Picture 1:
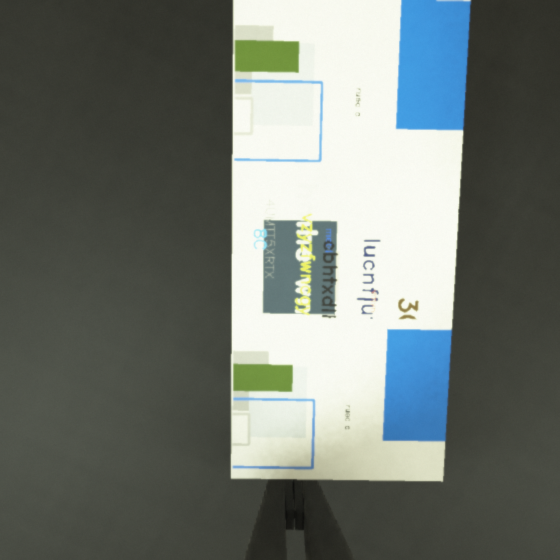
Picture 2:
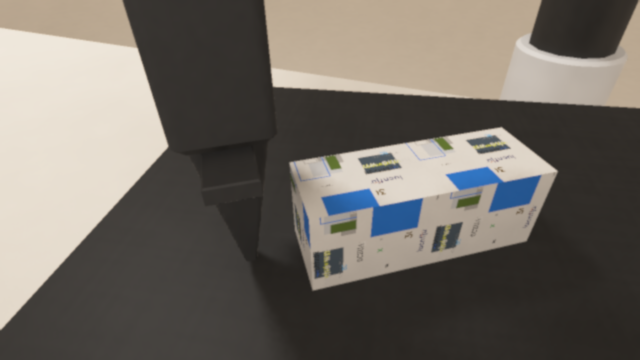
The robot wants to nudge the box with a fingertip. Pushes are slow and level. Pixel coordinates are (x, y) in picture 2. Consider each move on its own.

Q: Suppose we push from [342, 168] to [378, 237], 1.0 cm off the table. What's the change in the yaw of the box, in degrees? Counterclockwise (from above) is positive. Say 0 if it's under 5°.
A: 32

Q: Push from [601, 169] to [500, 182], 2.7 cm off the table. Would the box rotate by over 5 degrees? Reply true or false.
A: false

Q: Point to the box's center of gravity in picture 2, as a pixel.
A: [413, 203]

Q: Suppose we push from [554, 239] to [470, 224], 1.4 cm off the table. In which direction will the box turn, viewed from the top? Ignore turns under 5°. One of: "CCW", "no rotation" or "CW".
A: CCW

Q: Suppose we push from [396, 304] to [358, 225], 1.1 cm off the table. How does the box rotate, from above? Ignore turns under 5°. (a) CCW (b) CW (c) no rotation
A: b

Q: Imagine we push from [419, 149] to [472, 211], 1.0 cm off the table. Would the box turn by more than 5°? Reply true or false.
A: true

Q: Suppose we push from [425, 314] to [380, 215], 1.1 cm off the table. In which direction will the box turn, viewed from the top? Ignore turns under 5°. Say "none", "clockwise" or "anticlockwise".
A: clockwise

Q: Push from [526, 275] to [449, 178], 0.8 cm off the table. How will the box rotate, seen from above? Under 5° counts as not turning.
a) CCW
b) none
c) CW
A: a

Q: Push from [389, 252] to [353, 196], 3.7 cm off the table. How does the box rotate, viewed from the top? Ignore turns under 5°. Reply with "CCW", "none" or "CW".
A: CW

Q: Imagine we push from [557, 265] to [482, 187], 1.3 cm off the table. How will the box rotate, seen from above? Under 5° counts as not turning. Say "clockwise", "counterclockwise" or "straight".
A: counterclockwise

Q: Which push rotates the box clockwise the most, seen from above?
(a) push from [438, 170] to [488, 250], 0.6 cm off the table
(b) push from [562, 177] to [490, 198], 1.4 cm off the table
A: (a)
